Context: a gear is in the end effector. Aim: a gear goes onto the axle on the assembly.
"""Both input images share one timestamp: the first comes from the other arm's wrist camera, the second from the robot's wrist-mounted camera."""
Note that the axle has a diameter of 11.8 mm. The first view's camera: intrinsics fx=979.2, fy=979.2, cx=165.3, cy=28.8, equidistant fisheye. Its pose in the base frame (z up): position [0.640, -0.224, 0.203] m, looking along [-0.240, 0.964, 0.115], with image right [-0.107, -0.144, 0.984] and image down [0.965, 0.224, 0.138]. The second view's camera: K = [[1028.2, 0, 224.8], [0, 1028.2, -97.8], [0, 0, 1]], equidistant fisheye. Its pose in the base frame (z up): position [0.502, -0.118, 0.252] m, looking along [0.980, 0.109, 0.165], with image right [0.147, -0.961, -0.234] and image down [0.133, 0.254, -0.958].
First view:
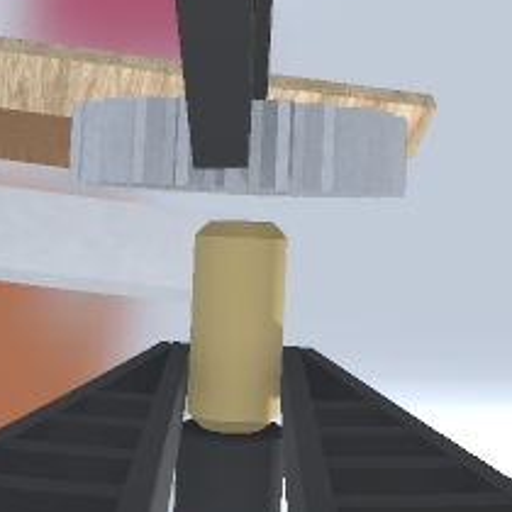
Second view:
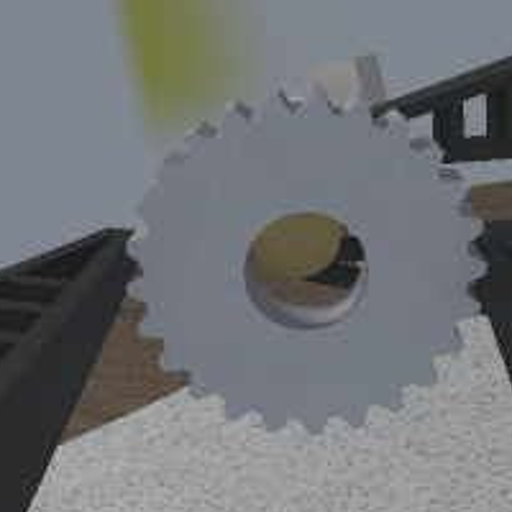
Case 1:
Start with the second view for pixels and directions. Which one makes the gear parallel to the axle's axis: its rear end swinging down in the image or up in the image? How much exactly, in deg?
0°
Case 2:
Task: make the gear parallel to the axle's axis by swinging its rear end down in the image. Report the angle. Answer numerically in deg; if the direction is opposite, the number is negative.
0
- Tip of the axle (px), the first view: (241, 221)
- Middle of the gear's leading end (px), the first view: (236, 191)
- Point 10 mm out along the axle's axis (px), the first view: (244, 143)
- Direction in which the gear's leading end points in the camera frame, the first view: [-0.05, 0.98, -0.18]
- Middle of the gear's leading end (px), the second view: (306, 252)
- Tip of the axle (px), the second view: (296, 238)
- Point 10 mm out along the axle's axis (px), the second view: (295, 258)
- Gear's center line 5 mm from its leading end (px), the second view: (306, 262)
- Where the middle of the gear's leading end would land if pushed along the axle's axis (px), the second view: (306, 244)
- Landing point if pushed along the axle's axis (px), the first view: (235, 221)
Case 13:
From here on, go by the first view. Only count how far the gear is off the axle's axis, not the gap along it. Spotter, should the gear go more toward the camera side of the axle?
No
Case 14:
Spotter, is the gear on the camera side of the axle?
Yes
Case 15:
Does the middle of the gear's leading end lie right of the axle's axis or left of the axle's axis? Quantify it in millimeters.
Left, 0.9 mm
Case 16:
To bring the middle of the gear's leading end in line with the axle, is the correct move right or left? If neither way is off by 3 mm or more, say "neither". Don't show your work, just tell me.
neither
